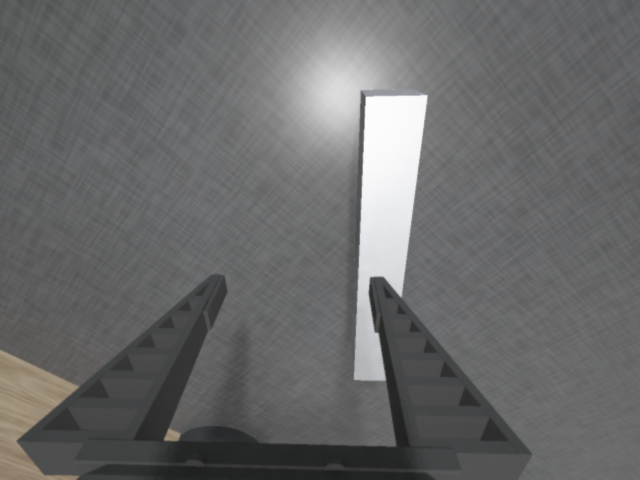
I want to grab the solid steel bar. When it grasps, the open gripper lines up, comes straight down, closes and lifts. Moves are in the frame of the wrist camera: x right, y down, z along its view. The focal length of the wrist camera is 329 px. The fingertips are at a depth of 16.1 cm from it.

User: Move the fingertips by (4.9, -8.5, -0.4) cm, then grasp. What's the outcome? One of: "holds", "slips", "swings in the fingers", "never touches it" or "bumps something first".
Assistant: swings in the fingers
